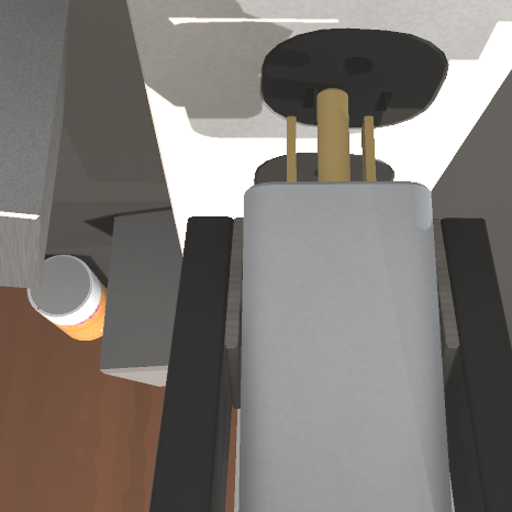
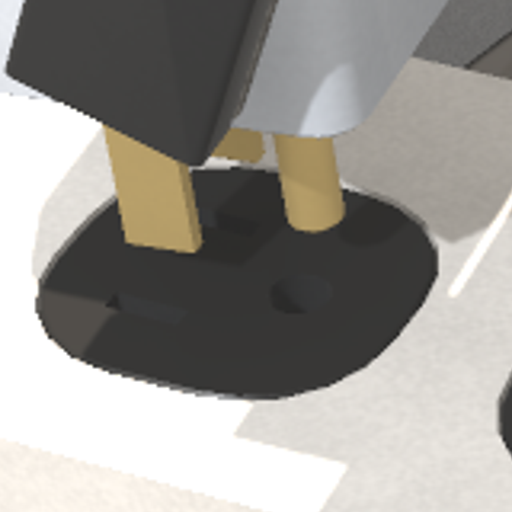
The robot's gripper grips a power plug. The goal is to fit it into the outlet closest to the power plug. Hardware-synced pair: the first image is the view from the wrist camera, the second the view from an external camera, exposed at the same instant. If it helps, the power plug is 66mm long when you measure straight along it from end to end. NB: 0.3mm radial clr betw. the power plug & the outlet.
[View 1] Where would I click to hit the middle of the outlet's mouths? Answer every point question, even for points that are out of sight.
(351,84)
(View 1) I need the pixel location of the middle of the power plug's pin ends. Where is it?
(330,109)
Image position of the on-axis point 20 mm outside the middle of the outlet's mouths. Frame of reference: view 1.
(354,198)
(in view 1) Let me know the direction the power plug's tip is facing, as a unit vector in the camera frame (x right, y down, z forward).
[-0.01, -0.95, 0.31]
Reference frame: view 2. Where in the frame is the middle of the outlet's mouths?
(237,278)
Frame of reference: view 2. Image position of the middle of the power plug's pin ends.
(252,209)
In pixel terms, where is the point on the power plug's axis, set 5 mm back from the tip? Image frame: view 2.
(243,160)
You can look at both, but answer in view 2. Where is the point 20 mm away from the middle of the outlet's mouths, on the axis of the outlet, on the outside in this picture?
(213,83)
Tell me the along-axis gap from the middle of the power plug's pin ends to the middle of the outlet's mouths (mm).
4.7 mm
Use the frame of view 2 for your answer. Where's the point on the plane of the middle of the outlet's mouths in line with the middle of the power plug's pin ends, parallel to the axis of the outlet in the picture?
(258,254)
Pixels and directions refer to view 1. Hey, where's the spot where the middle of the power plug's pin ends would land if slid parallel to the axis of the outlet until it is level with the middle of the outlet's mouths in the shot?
(330,83)
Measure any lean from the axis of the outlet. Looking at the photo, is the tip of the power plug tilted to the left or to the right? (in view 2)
To the right.
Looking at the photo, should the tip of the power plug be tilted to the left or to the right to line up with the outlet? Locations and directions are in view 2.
To the left.
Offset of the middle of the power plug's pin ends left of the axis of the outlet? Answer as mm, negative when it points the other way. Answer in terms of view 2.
-1.9
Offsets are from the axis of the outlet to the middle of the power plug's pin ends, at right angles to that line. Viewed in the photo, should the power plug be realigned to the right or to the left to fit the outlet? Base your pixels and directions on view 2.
Left
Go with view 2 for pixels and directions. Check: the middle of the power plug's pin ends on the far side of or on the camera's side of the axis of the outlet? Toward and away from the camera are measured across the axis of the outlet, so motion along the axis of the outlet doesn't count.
far side
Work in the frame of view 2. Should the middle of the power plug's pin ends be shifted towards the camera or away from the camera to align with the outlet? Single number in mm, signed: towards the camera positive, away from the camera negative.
2.9
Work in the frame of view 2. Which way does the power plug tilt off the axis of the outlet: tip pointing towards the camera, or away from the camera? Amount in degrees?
towards, 1 deg
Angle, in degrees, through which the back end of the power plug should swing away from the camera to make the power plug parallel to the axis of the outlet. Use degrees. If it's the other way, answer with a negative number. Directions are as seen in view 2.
-1
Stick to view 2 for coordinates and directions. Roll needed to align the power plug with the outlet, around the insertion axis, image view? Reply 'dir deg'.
cw 4
